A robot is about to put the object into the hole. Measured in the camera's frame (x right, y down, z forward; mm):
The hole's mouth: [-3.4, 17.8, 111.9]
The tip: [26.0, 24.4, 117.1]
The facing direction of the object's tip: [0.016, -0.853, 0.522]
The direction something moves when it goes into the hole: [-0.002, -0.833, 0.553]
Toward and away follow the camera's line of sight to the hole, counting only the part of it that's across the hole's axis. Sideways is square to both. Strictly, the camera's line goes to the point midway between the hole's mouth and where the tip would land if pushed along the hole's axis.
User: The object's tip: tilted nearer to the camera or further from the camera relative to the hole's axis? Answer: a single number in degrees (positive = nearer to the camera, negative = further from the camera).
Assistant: 2

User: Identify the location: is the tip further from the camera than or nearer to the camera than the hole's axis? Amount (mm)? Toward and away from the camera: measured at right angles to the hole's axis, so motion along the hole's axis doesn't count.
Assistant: Further, 11.0 mm

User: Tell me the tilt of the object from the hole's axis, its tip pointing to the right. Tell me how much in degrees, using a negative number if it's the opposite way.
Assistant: 1

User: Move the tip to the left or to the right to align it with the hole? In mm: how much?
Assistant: Left, 28.4 mm
